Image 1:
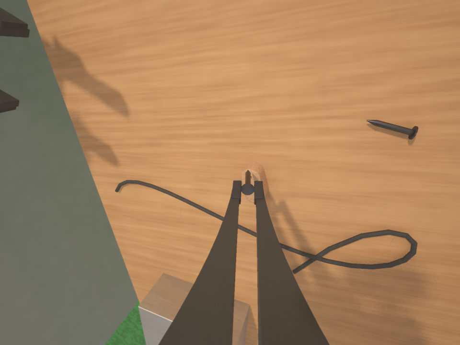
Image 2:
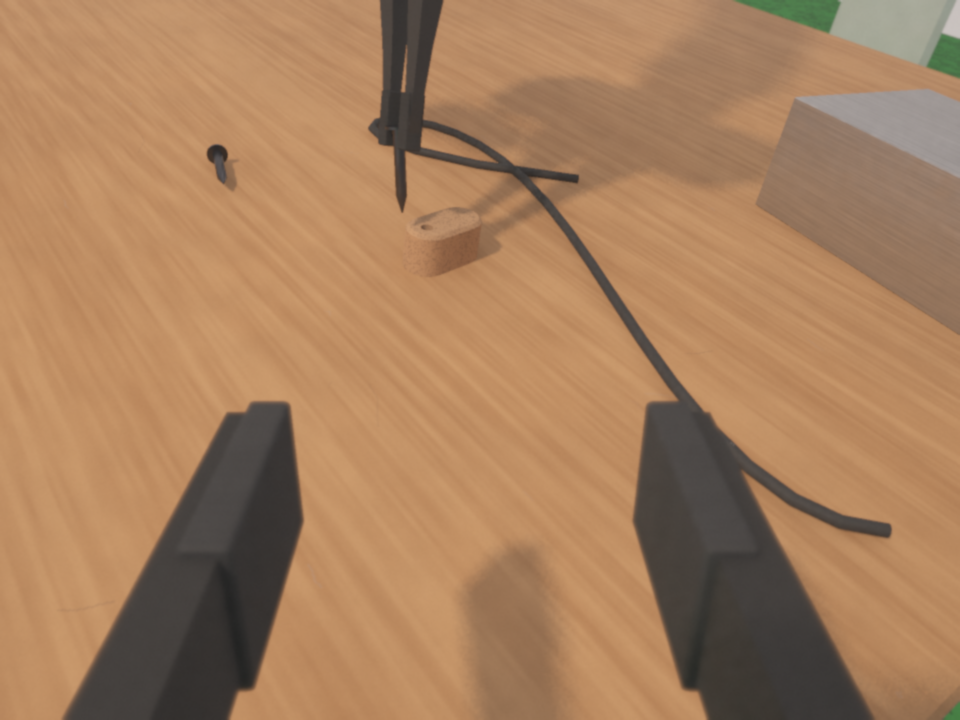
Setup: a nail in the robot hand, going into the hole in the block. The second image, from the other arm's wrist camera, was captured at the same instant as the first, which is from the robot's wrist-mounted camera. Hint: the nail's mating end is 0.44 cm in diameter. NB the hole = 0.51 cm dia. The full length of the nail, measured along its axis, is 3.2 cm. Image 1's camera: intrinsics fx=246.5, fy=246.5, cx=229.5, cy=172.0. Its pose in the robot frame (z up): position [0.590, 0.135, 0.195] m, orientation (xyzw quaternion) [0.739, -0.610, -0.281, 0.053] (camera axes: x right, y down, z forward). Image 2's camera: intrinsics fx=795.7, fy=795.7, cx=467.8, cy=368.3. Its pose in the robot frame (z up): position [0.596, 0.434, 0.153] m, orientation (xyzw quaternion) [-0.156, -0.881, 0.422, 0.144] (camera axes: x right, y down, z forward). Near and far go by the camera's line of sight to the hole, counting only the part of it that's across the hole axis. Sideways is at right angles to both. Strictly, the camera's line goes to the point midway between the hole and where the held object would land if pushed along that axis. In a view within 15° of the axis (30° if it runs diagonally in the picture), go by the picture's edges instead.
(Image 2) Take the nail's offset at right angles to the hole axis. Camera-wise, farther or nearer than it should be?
Nearer
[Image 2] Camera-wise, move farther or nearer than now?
Farther
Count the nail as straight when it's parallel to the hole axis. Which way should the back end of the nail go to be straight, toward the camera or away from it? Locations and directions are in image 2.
Toward the camera, by 15°.
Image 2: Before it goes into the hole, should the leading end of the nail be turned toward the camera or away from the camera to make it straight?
away
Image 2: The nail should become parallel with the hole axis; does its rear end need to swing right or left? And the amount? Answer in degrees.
Right, 7°
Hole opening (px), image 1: (249, 177)
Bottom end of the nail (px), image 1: (248, 170)
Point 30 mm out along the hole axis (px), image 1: (238, 194)
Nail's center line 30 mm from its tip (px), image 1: (247, 188)
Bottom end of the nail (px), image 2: (402, 213)
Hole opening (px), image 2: (426, 227)
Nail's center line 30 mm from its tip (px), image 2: (398, 131)
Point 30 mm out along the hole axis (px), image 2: (434, 154)
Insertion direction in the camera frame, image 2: [-0.12, 0.79, 0.60]
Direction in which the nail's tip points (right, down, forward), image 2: [0.01, 0.92, 0.39]
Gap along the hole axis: 7.3 mm
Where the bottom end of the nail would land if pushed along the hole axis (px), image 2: (400, 230)
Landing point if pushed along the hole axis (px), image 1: (250, 166)
